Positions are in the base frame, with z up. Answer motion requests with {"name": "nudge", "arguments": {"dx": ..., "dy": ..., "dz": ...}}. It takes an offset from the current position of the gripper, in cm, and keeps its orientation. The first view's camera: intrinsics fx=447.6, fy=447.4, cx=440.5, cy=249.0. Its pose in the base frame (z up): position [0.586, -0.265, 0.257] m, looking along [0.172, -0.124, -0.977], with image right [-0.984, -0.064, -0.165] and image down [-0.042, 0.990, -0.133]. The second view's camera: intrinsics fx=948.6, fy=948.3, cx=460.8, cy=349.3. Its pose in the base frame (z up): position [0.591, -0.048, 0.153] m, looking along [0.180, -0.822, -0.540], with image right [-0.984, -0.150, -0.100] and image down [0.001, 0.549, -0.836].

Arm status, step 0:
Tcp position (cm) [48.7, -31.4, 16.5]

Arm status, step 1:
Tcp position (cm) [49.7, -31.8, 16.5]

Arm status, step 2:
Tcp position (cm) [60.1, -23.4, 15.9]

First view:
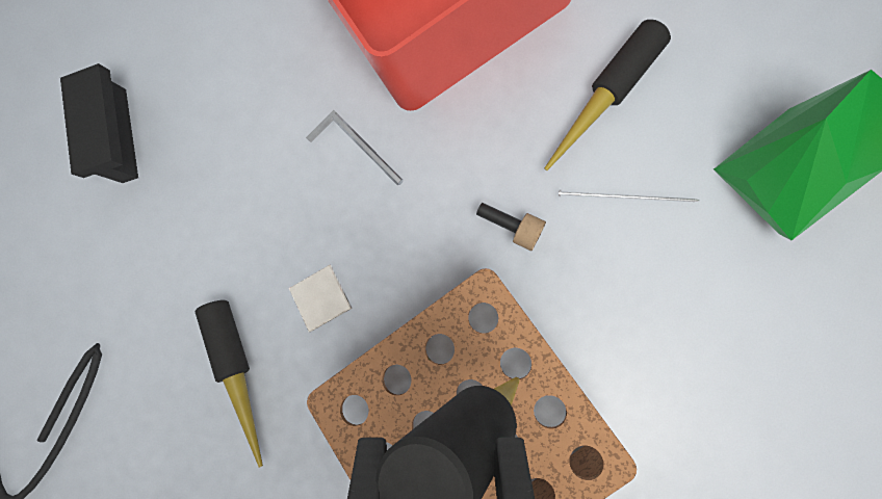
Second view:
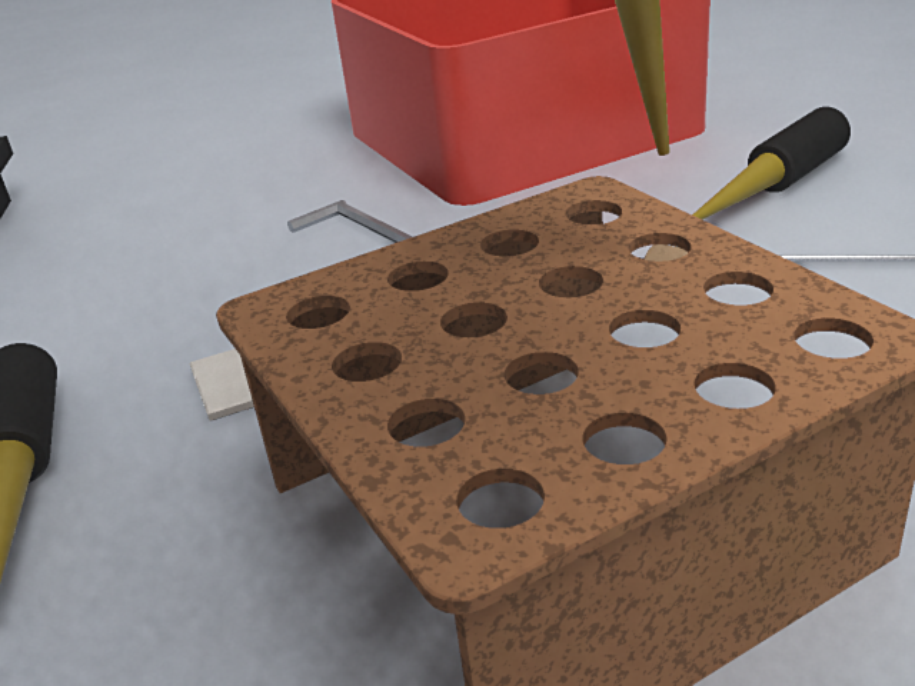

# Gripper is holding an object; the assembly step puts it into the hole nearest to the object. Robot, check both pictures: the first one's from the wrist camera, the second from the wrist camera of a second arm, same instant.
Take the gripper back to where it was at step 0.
{"name": "nudge", "arguments": {"dx": -11.4, "dy": -8.0, "dz": 0.6}}
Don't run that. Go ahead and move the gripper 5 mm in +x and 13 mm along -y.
{"name": "nudge", "arguments": {"dx": 0.5, "dy": -1.3, "dz": 0.0}}
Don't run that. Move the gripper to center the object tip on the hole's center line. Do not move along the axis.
{"name": "nudge", "arguments": {"dx": 0.0, "dy": -0.3, "dz": 0.0}}
